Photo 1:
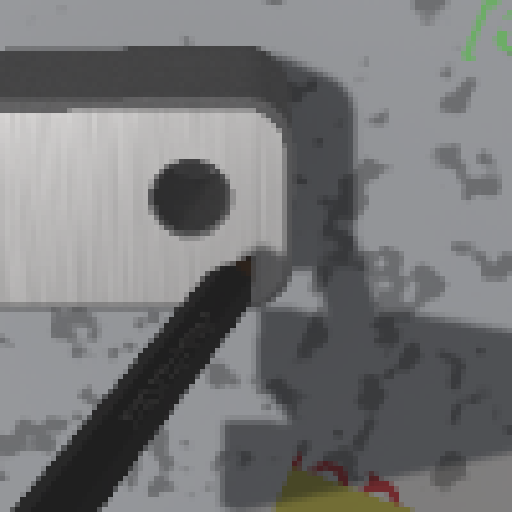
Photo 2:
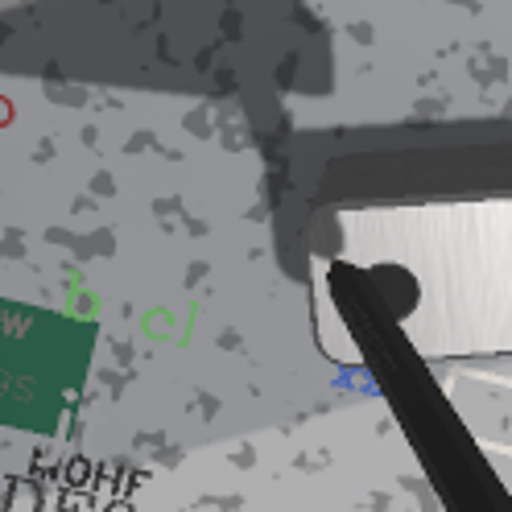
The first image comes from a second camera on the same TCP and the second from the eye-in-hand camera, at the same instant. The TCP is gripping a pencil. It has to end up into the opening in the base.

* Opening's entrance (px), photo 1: (190, 198)
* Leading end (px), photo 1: (252, 257)
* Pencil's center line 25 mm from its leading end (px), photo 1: (204, 319)
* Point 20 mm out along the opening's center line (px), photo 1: (186, 241)
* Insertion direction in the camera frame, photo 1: [0.12, -0.30, 0.95]
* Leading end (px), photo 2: (333, 260)
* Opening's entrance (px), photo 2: (387, 293)
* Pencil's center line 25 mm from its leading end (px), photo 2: (358, 303)
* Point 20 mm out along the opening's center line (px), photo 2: (381, 333)
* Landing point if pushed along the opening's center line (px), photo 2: (335, 255)
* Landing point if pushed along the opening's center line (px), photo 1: (252, 251)
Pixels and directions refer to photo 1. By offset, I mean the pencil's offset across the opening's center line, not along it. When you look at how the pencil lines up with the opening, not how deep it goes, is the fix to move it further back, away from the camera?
No
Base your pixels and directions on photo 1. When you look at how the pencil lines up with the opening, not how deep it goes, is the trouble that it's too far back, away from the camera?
Yes
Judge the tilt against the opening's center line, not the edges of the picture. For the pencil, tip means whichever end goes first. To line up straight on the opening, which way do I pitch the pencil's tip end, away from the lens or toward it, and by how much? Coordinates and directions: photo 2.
Toward the lens, 5°
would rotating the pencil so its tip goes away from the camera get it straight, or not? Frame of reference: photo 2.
no
